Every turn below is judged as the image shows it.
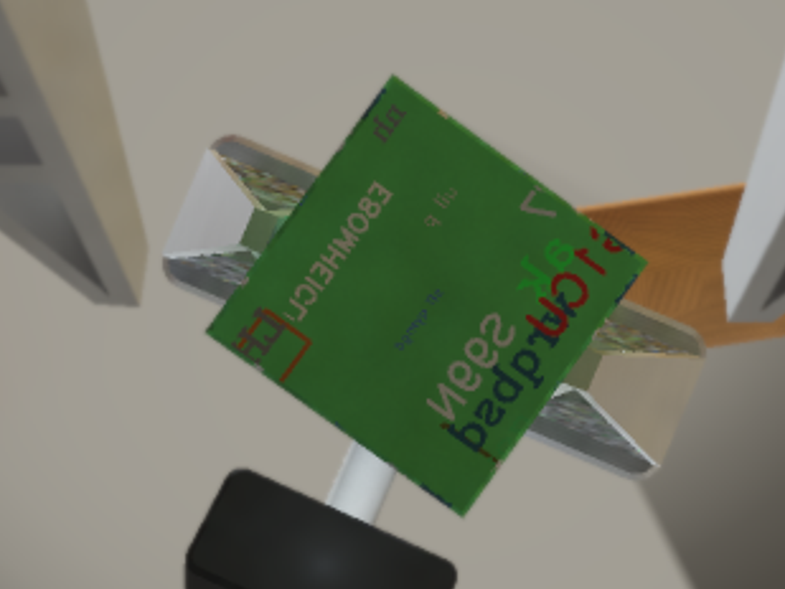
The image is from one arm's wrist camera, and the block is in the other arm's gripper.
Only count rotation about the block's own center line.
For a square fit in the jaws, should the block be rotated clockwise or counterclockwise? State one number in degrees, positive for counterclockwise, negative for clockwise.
+13
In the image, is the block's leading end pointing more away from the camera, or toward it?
toward
